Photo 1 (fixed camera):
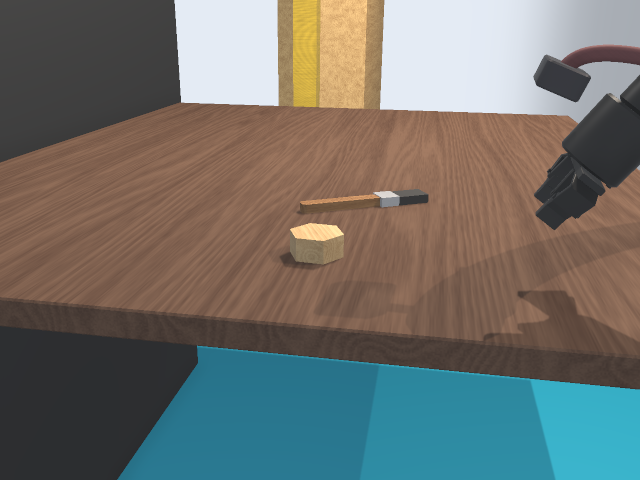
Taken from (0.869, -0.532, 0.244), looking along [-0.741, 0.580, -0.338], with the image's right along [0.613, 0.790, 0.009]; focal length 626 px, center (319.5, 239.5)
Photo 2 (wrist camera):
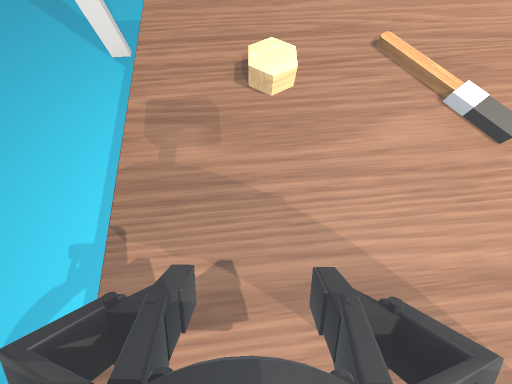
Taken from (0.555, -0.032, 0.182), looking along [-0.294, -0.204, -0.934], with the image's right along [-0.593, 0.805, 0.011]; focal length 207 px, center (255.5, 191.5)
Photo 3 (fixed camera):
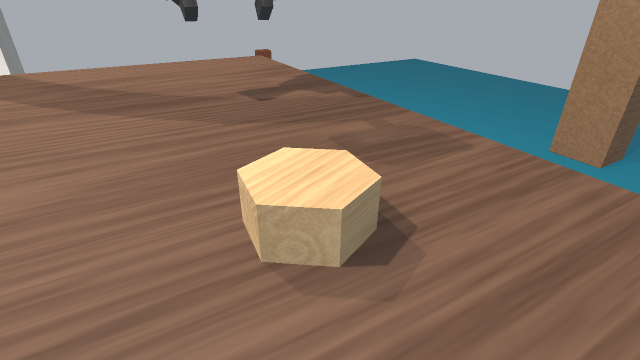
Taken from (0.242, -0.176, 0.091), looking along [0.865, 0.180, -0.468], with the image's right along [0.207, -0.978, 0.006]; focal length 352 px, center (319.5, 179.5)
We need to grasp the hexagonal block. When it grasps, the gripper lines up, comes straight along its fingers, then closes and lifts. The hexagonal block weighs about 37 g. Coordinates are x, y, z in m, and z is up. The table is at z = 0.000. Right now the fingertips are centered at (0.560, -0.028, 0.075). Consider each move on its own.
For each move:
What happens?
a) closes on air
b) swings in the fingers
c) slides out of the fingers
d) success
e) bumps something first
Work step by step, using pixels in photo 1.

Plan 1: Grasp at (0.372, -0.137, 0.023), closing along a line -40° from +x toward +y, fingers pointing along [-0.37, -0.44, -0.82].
Open fingertips: (324, 242) and (325, 226)
Their height above the table: 0.023 m
Way in: a finger hits the hexagonal block at (326, 240).
Answer: e

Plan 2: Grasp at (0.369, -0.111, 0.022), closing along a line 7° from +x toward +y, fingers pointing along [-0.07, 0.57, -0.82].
Open fingertips: (324, 223) and (359, 235)
Their height above the table: 0.022 m
Way in: clear.
The fingers overlap it by 0.012 m from their tips.
They meet a corner or a slope.
That's too steep for friction to hold.
Answer: c
